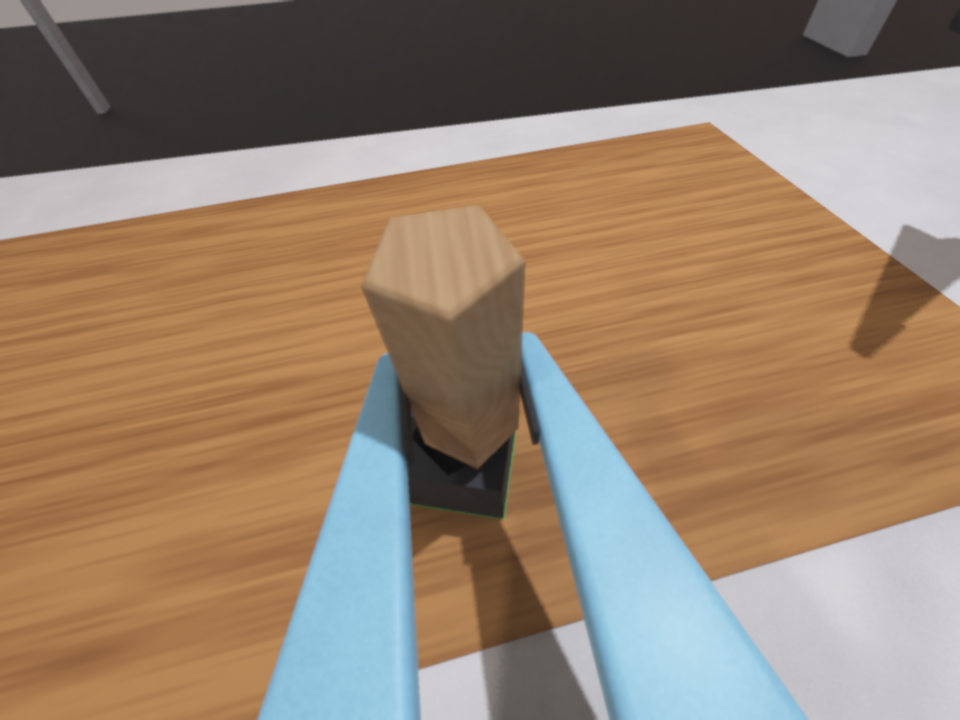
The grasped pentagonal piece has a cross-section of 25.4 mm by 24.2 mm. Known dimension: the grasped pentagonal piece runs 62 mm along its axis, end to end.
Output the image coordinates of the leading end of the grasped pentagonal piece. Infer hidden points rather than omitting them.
(470, 423)
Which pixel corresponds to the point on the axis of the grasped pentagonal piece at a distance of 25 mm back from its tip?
(462, 375)
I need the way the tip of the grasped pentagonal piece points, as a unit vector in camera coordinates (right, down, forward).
[0.06, 0.55, 0.83]
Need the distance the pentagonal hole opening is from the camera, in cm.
12.5 cm
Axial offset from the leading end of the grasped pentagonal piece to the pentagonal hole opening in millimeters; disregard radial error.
4.7 mm
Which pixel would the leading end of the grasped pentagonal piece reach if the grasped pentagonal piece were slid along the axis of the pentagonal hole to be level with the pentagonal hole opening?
(471, 430)
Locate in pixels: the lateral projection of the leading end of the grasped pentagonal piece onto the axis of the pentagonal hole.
(455, 422)
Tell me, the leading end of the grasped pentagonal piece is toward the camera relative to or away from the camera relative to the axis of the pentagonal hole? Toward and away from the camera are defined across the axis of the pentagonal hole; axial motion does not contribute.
Toward
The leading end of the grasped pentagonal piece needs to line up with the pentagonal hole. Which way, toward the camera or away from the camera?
Away
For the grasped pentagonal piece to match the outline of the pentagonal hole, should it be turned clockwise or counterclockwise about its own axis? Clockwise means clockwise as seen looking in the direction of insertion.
Clockwise
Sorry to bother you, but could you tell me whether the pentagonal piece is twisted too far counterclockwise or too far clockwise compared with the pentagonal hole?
Counterclockwise
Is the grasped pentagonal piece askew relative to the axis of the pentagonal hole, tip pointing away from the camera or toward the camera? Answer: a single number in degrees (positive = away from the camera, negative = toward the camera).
0
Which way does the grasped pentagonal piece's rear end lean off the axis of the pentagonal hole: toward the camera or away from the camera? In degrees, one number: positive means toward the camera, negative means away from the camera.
0
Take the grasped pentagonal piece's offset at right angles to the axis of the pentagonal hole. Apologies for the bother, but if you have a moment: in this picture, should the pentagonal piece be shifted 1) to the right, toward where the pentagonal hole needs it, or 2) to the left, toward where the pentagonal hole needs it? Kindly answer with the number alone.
2
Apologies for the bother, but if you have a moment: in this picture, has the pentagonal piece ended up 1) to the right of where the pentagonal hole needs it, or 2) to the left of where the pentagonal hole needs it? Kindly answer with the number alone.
1
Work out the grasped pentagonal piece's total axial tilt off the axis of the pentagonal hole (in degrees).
0
